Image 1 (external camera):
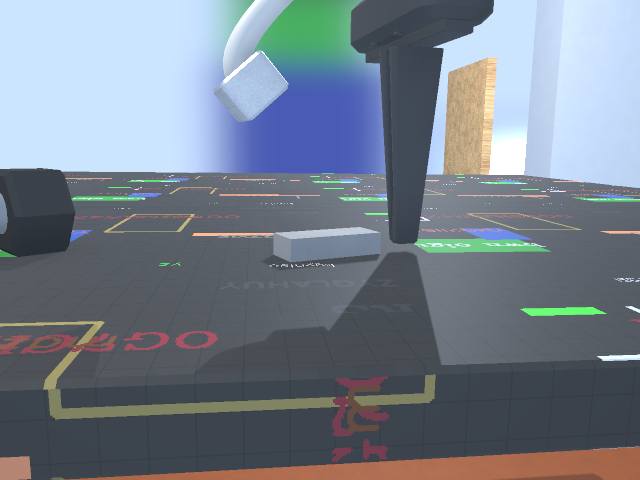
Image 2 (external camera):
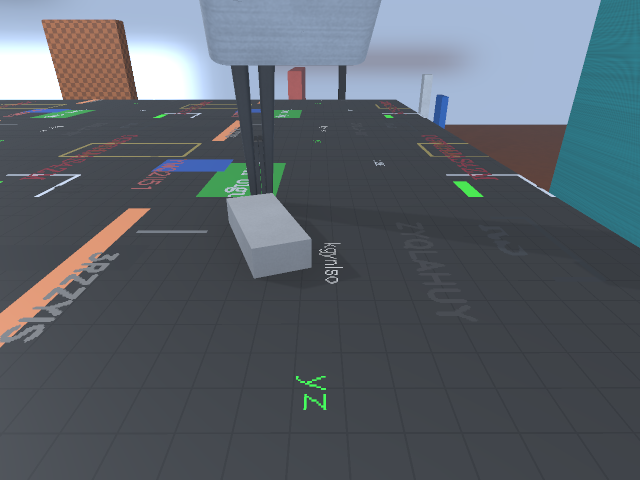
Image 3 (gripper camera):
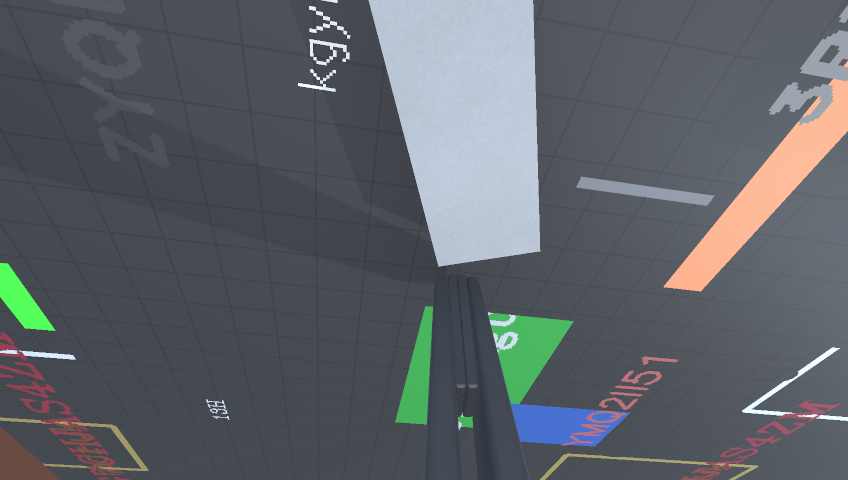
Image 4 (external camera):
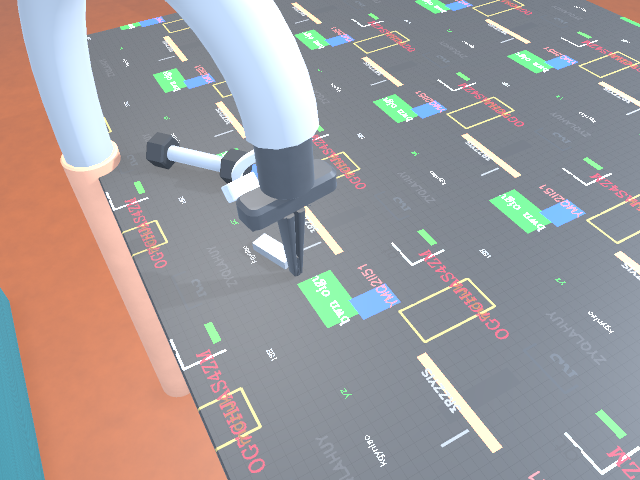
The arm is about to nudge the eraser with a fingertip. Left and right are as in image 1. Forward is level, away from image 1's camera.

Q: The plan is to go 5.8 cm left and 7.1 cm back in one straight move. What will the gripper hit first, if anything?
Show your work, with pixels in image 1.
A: Path of the gripper's tip: (403, 242) to (306, 265)
Height above the table: 0.5 cm to 0.5 cm
After 1.2 cm, a finger hits the eraser at (380, 232).
Answer: The eraser
